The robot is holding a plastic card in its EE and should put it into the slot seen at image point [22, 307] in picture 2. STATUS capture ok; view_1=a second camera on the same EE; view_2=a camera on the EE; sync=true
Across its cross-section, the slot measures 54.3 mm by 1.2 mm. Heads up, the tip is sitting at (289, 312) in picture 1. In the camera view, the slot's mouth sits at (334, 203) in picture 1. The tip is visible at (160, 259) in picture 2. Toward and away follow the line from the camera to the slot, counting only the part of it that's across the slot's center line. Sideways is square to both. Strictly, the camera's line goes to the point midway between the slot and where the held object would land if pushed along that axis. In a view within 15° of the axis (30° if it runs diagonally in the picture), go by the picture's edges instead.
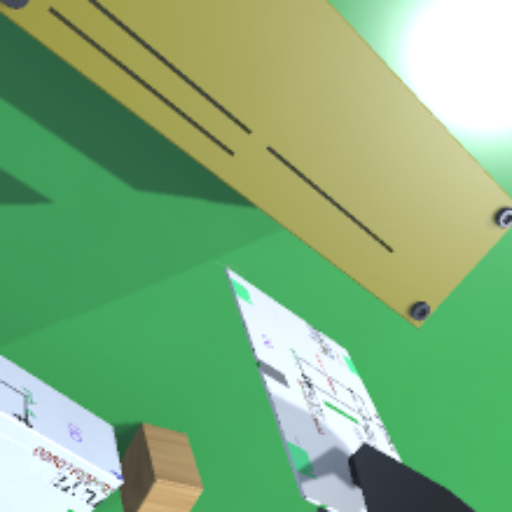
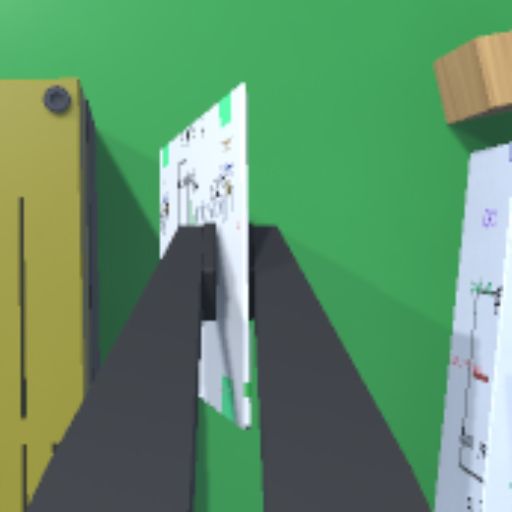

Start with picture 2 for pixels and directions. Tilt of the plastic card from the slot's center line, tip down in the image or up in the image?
Down
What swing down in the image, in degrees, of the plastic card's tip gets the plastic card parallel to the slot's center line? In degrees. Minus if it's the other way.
-1.9
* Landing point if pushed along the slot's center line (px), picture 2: (160, 258)
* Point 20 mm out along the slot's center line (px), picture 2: (12, 313)
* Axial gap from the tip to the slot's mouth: 3.1 mm
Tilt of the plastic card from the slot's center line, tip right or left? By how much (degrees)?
Left, 6.7°
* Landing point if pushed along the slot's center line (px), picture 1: (286, 307)
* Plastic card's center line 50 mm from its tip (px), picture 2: (200, 256)
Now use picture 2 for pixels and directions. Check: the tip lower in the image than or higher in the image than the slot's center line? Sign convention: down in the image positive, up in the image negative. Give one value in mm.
-11.8
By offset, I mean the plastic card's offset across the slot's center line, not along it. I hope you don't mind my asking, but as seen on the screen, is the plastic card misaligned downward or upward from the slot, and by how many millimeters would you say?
Upward, 11.8 mm
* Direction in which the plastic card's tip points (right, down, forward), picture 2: [-0.23, 0.11, 0.97]
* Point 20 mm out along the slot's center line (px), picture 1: (360, 230)
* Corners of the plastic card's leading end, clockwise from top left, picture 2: (159, 157), (162, 157), (163, 363), (159, 364)
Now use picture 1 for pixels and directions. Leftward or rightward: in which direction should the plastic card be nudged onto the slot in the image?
Rightward
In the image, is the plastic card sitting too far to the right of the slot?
No
